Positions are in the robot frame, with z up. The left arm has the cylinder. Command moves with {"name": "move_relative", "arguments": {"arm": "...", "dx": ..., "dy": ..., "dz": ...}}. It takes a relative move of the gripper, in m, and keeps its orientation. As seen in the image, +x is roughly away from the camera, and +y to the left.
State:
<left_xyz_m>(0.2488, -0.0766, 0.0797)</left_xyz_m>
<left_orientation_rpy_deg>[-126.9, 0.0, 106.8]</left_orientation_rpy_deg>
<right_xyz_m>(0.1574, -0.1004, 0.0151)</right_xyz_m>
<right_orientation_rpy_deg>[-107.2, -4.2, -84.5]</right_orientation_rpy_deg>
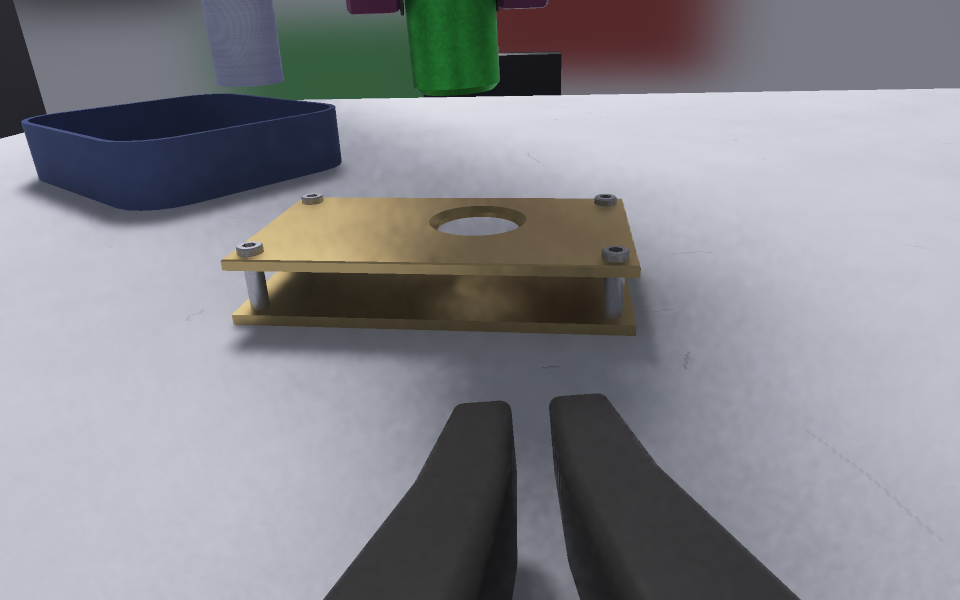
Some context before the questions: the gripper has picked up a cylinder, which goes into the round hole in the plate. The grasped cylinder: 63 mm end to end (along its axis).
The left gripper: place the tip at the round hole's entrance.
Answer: {"name": "move_relative", "arguments": {"arm": "left", "dx": -0.0009, "dy": -0.0044, "dz": -0.0357}}
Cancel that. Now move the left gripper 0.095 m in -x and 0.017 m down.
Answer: {"name": "move_relative", "arguments": {"arm": "left", "dx": -0.0950, "dy": 0.0000, "dz": -0.0170}}
